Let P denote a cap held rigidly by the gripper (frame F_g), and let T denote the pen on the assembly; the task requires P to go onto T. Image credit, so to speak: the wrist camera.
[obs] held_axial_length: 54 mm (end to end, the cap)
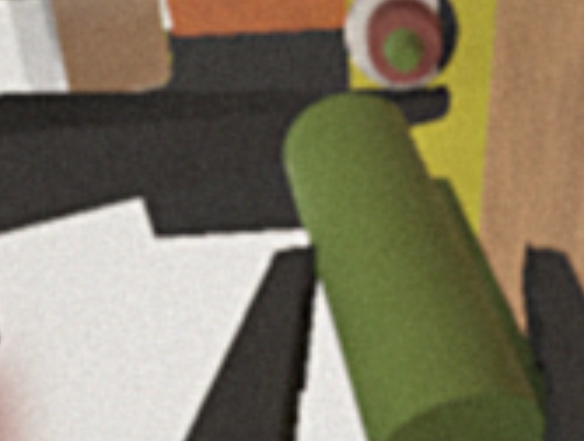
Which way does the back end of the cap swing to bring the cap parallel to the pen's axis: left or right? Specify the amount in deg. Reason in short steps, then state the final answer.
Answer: Leading end at [347, 147]
50 mm back along its center line: [447, 416]
If it were straight, that would be at [325, 320]
The difference has a component of 127.8 px right
At about 9.69 px/mm, that's 127.8 / 9.69 = 13.2 mm
Its back end leans asin(13.2 / 50) = 15° that way, so its leading end points left
Answer: left, 15 degrees
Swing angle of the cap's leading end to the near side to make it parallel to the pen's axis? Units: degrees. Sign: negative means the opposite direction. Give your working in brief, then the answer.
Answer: Leading end at [347, 147]
50 mm back along its center line: [447, 416]
If it were straight, that would be at [325, 320]
The difference has a component of 111.9 px to the far side
At about 8.11 px/mm, that's 111.9 / 8.11 = 13.8 mm
Its back end leans asin(13.8 / 50) = 16° that way, so its leading end points to the near side
Answer: -16
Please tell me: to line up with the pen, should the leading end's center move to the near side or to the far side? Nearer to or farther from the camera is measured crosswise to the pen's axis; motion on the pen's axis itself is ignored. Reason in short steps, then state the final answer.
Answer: Leading end at [347, 147], pen at [404, 59]
Gap along the axis ≈ 25.3 mm
Pushed straight on, it lands at [353, 97]
Its miss has a component of 40.2 px to the far side
Scale that way ≈ 5.85 px/mm
Offset = 40.2 / 5.85 = 6.9 mm
Answer: near side
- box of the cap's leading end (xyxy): [283, 91, 408, 197]
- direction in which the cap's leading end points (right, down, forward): [-0.26, -0.69, 0.67]
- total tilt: 22 degrees
